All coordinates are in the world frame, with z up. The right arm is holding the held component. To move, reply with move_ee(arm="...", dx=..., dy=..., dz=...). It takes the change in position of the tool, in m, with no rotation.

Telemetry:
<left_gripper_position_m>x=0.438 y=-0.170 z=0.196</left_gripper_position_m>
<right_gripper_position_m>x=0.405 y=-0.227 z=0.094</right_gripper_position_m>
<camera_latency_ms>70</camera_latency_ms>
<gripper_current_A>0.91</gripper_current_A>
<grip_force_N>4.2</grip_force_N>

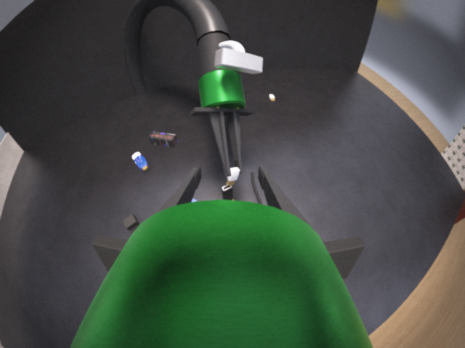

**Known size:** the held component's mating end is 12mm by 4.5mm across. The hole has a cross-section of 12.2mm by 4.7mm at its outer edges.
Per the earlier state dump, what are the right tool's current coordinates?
x=0.405 y=-0.227 z=0.094
